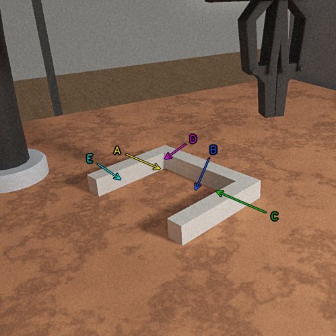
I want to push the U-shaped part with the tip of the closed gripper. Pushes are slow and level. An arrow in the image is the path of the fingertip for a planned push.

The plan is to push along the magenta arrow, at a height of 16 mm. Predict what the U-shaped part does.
It slides, and turns counterclockwise by about 15° (seen from above).
